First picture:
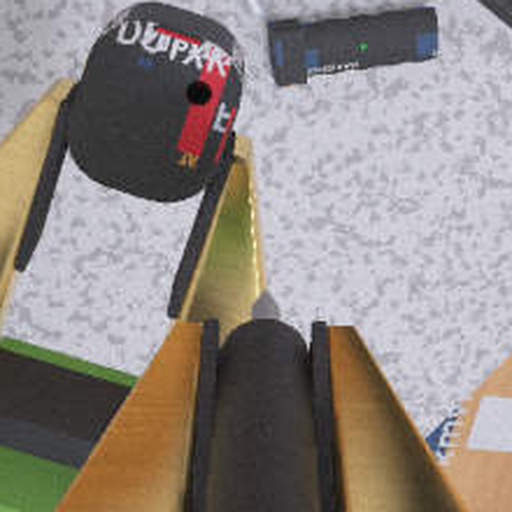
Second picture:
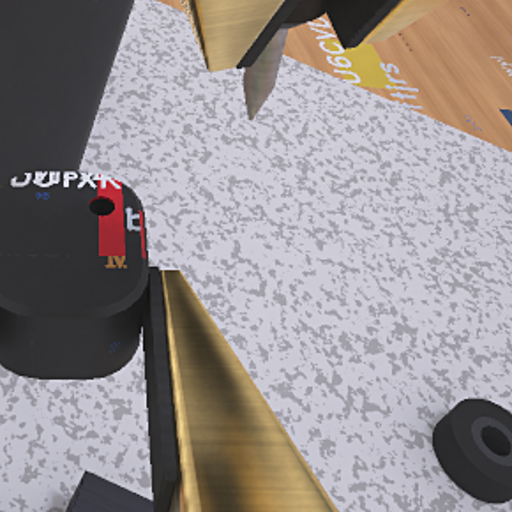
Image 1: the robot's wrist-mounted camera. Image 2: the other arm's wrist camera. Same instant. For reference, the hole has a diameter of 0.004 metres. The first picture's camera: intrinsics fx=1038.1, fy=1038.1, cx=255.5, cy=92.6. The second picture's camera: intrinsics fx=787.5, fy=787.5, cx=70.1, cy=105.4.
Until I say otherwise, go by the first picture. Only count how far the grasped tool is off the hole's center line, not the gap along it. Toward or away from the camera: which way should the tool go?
Toward the camera
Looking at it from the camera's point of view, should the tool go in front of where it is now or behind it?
front
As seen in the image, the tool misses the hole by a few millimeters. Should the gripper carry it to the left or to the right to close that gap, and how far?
To the left, 12 mm
